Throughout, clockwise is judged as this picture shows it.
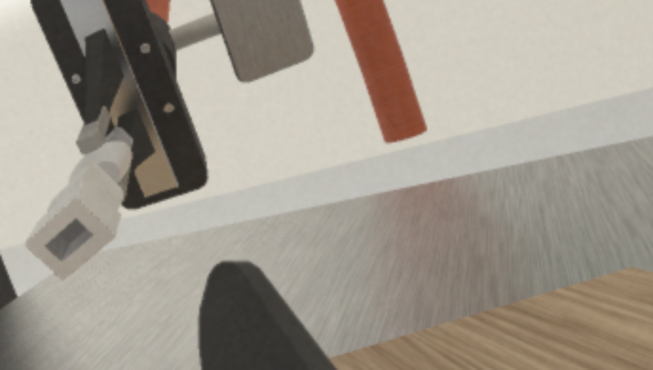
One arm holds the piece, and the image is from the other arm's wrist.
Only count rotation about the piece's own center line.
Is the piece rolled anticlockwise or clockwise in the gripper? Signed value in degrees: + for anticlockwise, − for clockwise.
23
